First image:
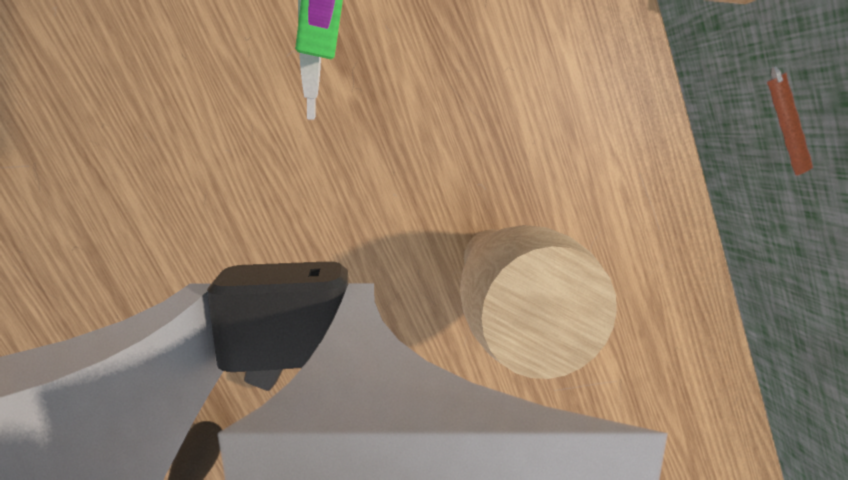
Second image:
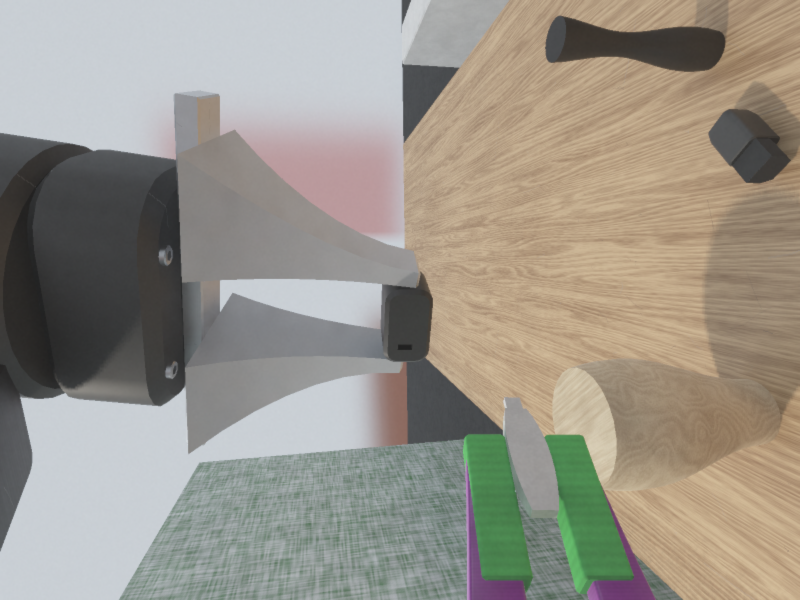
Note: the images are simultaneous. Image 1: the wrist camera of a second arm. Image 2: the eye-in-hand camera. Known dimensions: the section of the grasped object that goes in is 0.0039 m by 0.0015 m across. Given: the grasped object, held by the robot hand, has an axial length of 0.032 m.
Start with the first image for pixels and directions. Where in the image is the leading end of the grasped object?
(311, 118)
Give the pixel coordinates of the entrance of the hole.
(314, 272)
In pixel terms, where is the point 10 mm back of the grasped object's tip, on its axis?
(310, 69)
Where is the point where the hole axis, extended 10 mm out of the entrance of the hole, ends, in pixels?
(310, 220)
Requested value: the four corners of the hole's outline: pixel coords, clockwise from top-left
(310, 268), (320, 268), (318, 276), (308, 276)
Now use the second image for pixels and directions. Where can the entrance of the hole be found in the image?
(405, 347)
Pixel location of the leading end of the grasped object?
(511, 399)
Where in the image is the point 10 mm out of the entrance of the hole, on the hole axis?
(408, 366)
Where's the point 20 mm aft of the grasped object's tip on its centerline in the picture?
(529, 463)
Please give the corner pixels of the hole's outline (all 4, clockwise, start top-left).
(397, 344), (412, 344), (412, 349), (397, 350)
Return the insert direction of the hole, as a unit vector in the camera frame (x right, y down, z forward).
[-0.10, -0.43, 0.90]
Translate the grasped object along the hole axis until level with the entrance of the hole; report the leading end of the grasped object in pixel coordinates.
(484, 343)
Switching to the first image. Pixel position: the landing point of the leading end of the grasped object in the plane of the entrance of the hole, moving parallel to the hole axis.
(319, 237)
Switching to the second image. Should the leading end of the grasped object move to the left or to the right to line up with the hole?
left
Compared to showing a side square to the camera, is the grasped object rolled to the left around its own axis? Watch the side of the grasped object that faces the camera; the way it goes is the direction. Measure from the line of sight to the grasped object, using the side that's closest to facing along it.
no
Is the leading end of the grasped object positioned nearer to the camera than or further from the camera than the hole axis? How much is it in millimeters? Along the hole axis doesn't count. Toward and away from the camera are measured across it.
7.6 mm further
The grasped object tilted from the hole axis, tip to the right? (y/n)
yes
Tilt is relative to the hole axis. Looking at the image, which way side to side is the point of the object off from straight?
Right
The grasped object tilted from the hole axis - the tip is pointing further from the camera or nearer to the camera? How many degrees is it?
1° nearer
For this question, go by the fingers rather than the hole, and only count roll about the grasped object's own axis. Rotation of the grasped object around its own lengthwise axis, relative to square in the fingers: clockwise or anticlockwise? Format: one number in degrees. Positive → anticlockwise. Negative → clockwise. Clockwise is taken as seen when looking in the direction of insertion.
-2
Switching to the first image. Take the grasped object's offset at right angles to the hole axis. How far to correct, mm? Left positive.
1.4 mm
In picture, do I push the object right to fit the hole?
No
